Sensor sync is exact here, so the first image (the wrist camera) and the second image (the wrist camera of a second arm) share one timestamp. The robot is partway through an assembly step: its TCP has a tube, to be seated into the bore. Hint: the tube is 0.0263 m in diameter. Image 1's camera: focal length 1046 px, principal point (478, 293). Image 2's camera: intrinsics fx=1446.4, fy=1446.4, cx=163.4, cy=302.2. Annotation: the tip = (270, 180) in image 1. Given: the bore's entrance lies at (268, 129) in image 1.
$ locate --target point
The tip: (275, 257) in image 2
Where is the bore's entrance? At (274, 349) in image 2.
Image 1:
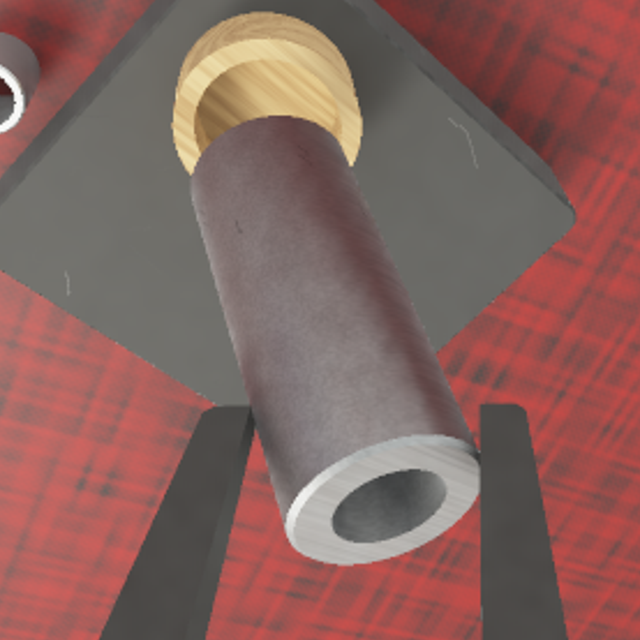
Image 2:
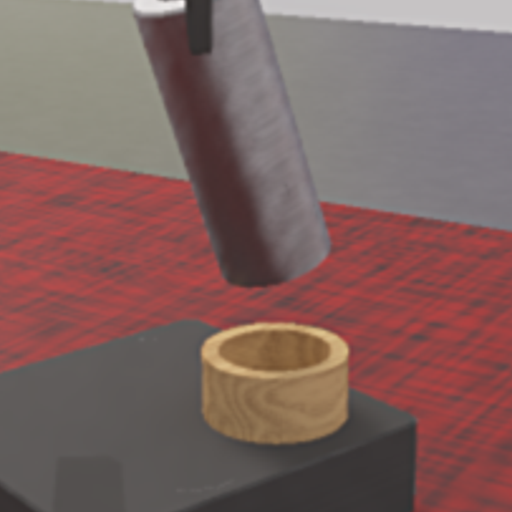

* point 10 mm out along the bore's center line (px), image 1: (269, 151)
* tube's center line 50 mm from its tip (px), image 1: (353, 407)
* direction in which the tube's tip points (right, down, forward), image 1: [-0.35, -0.69, 0.64]
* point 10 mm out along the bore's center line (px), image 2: (274, 310)
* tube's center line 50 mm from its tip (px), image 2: (213, 59)
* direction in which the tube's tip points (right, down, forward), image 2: [0.30, 0.83, 0.46]
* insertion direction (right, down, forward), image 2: [0.03, 0.94, 0.34]
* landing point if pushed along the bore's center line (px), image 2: (275, 349)
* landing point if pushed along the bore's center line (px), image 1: (268, 128)
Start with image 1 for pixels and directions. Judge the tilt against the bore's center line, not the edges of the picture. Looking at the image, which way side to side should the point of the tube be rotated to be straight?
Right
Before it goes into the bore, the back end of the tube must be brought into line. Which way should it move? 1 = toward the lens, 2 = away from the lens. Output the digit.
1
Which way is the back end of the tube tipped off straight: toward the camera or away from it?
The back end is tipped away from the camera.
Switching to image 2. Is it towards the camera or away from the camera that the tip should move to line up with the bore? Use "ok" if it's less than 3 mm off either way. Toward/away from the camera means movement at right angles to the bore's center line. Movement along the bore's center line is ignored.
ok
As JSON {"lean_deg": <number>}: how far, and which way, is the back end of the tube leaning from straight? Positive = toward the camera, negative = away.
{"lean_deg": 10}
